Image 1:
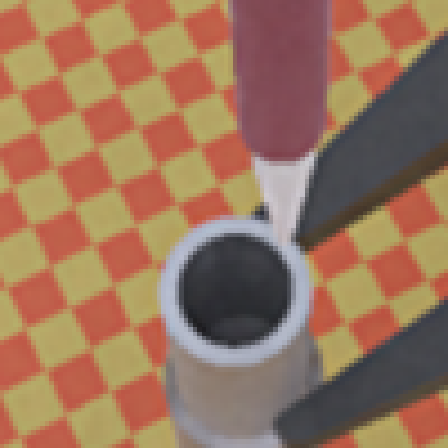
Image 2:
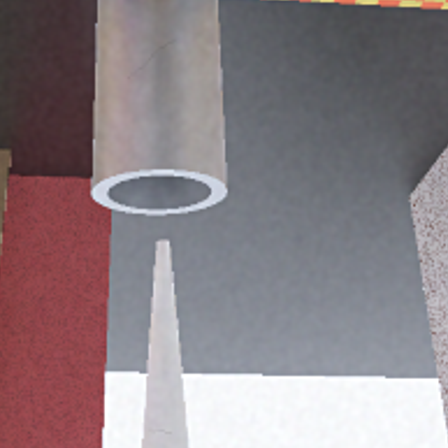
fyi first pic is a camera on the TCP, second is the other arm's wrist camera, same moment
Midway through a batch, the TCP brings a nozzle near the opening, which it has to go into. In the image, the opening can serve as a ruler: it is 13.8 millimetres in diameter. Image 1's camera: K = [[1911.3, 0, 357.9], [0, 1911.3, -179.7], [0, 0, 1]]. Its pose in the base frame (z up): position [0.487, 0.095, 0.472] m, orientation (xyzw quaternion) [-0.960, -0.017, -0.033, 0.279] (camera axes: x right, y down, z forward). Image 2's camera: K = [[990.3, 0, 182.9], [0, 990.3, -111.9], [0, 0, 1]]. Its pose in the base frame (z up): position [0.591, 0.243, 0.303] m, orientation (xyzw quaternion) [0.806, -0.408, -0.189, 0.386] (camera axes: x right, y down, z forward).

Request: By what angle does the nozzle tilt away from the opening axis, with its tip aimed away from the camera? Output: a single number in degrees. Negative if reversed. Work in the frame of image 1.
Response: 0
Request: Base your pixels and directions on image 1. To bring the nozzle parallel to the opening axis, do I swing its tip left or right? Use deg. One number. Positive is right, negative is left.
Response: 0
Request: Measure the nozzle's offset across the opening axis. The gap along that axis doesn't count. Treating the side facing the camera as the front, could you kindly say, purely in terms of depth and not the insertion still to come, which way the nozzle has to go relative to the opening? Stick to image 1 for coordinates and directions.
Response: Toward the front
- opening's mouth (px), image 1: [235, 289]
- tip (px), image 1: [284, 239]
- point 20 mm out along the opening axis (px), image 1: [230, 238]
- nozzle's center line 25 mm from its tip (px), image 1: [283, 166]
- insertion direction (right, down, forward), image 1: [-0.03, 0.49, 0.87]
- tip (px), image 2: [163, 242]
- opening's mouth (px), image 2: [159, 193]
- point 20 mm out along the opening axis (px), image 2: [161, 358]
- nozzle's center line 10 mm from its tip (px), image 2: [164, 330]
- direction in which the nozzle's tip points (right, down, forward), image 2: [-0.02, -0.81, 0.58]
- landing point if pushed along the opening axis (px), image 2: [162, 175]
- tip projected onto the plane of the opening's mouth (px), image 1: [284, 260]
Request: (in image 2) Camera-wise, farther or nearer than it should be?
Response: Nearer
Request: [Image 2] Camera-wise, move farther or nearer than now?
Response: Farther
